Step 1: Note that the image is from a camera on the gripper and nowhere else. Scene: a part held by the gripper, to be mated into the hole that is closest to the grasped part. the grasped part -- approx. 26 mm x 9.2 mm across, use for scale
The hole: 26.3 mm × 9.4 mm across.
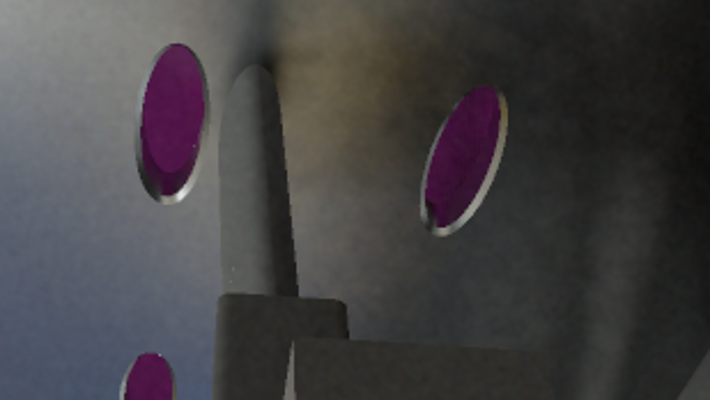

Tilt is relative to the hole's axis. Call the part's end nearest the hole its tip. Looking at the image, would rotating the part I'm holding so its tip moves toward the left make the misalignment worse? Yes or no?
Yes
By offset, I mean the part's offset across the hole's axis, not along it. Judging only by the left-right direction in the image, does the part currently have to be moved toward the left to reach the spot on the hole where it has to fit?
Yes
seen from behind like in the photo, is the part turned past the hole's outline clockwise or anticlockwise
anticlockwise
